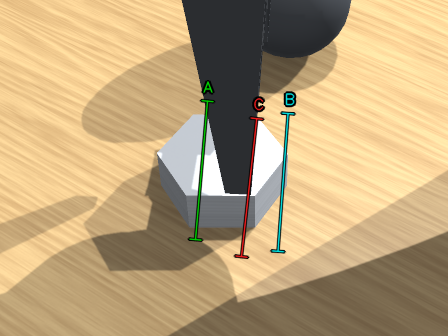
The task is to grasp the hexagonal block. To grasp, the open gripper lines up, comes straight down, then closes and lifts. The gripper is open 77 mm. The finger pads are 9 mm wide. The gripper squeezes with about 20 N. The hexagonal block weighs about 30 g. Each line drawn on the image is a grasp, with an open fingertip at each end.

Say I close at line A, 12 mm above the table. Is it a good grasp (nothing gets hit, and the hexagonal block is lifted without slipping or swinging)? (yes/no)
yes
